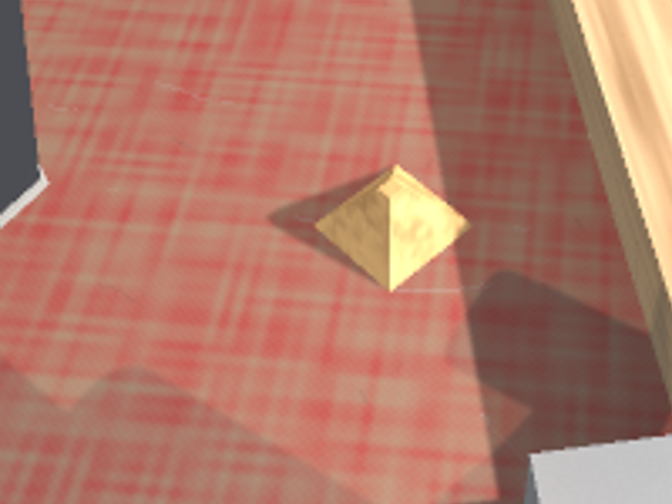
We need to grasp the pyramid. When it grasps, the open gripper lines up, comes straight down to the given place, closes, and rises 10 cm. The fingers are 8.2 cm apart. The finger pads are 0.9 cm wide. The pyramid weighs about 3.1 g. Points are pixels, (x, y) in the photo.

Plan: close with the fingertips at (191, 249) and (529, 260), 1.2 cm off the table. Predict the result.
The fingers miss it, and close on air.
